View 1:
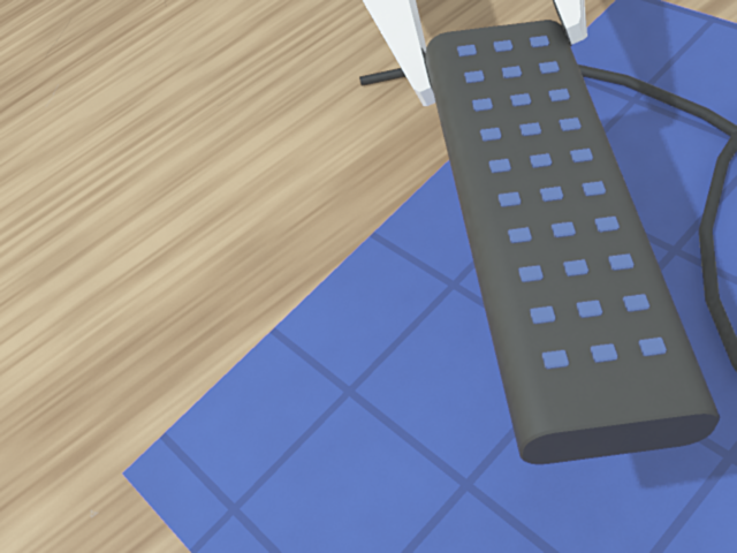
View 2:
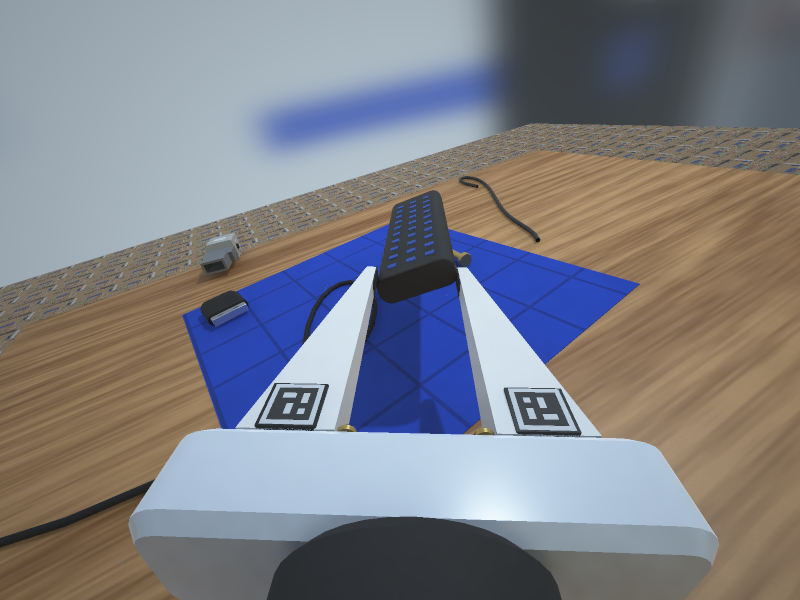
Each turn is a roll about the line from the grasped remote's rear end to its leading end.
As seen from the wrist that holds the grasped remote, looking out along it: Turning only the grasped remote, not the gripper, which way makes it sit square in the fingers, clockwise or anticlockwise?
clockwise

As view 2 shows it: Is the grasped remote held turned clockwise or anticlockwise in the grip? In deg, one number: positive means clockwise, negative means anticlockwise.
-21
